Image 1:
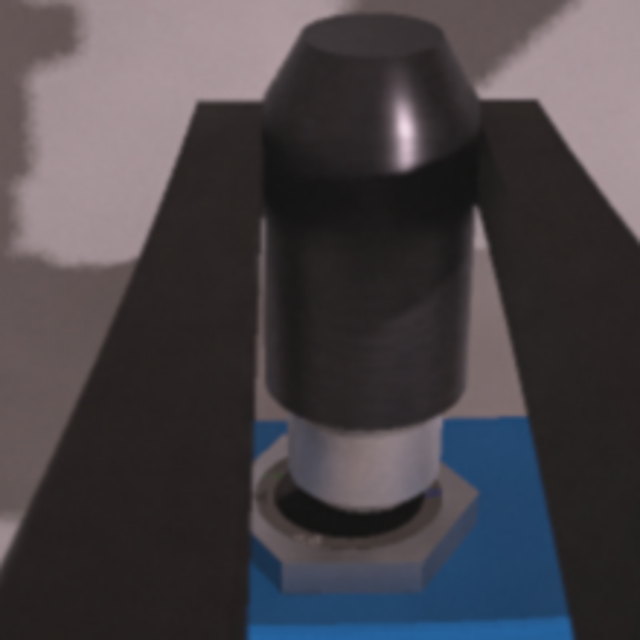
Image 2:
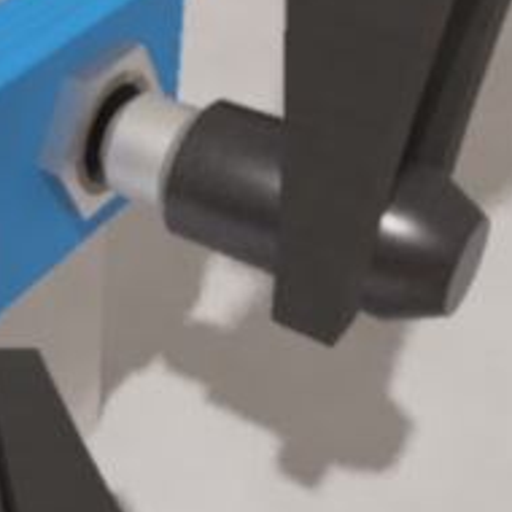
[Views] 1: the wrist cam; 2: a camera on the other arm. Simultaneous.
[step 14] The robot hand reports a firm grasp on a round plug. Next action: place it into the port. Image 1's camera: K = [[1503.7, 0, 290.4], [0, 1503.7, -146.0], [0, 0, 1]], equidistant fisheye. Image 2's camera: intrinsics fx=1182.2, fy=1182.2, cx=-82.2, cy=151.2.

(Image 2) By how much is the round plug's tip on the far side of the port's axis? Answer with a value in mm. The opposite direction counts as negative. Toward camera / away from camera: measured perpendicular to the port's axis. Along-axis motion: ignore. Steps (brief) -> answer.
Image 2: tip at (122, 138), port at (113, 133)
Image 1: tip at (363, 481), port at (348, 495)
Let g be the gap along the axis, d the offset away from image 2's camera, and s the offset downward in image 2
s ≈ 0.2 mm
In image 2 it looks 1.5 mm out along the axis: 0.89 g + 0.45 d = 1.5
In image 1 it looks 1.6 mm across the axis (right is positive): -0.82 d + 0.57 s = 1.6
Solving: g = 2.6 mm, d = -1.8 mm
Answer: -1.8
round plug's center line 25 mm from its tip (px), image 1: (367, 288)
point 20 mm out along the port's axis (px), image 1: (351, 345)
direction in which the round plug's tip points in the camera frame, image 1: [0.00, 0.98, 0.19]
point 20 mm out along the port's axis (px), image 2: (226, 175)
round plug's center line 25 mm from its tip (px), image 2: (269, 193)
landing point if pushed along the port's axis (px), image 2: (108, 133)
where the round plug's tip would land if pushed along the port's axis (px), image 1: (362, 499)
